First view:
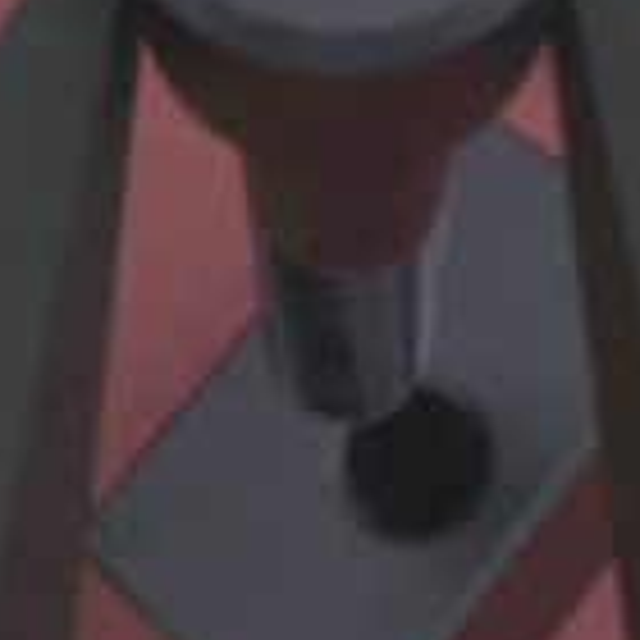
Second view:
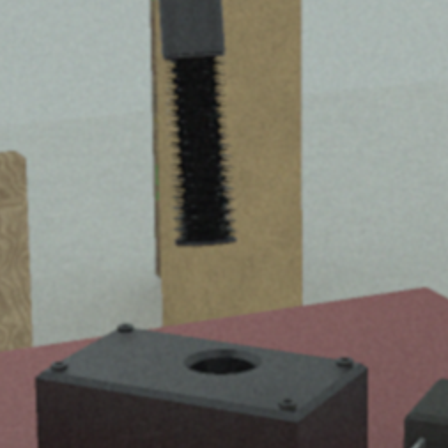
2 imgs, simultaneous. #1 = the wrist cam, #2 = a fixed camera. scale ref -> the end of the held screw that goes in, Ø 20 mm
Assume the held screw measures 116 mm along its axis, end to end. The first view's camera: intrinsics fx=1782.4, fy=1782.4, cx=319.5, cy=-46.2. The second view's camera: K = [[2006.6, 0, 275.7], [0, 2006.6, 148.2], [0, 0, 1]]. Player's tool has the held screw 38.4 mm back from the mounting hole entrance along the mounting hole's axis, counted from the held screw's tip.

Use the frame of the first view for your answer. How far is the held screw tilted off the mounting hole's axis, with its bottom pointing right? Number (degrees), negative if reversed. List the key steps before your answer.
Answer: Bottom at (347, 347)
50 mm back along its center line: (346, 203)
If it were straight, that would be at (241, 209)
The difference has a component of 102.3 px right
At about 9.93 px/mm, that's 102.3 / 9.93 = 10.3 mm
Its upper end leans asin(10.3 / 50) = 12° that way, so its bottom points left
So: -12

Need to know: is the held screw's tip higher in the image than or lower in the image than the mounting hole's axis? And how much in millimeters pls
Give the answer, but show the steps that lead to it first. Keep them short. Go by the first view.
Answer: Bottom at (347, 347), mounting hole at (410, 456)
Gap along the axis ≈ 38.4 mm
Pushed straight in, it lands at (404, 421)
Its miss has a component of 35.0 px up in the image
Scale that way ≈ 7.19 px/mm
Offset = 35.0 / 7.19 = 4.9 mm
So: Higher, 4.9 mm

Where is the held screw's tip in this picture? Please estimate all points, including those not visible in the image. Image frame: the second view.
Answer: (206, 244)

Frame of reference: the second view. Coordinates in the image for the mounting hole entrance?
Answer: (222, 361)

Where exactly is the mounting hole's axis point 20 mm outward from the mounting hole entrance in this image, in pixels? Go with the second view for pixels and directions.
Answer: (221, 299)

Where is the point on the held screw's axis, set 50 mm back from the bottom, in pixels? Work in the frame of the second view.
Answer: (195, 79)

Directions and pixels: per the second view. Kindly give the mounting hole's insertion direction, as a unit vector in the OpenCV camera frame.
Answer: [0.01, 0.97, 0.23]

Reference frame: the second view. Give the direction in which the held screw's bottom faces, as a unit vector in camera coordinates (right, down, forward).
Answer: [0.06, 1.00, 0.03]

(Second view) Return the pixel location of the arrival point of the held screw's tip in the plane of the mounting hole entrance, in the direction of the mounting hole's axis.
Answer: (207, 363)
